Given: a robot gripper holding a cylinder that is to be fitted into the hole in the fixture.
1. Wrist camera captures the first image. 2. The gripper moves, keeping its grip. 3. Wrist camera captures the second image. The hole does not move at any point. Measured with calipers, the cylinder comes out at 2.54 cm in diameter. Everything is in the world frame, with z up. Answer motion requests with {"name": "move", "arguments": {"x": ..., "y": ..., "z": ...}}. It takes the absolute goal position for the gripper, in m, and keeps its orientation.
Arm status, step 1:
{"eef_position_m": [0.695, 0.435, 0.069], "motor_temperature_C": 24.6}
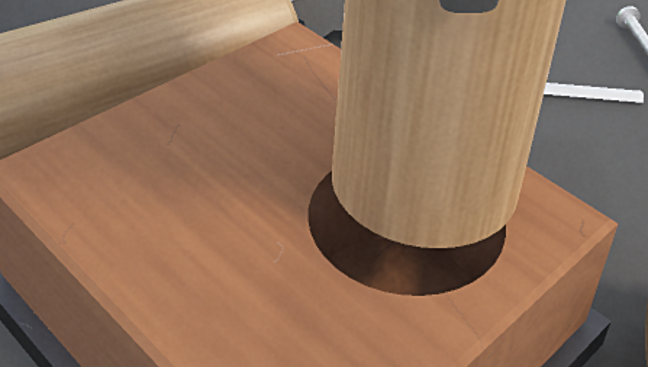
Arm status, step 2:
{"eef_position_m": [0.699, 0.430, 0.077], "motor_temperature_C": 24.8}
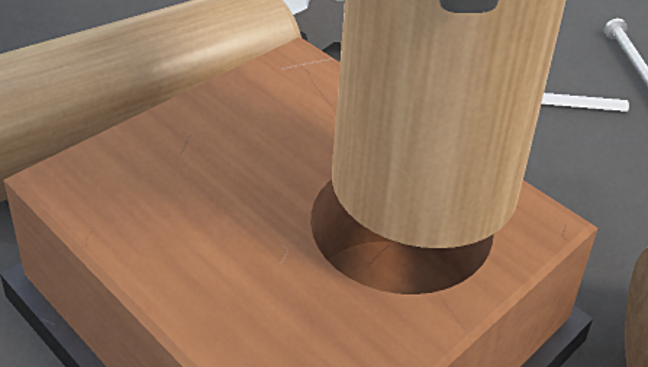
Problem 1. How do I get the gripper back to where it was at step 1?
{"name": "move", "arguments": {"x": 0.695, "y": 0.435, "z": 0.069}}

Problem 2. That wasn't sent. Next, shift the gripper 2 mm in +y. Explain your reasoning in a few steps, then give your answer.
Now at [0.699, 0.430, 0.077]
Move by [0.000, 0.002, 0.000]
x: 0.699 + 0.000 = 0.699
y: 0.430 + 0.002 = 0.432
z: 0.077 + 0.000 = 0.077
So: {"name": "move", "arguments": {"x": 0.699, "y": 0.432, "z": 0.077}}
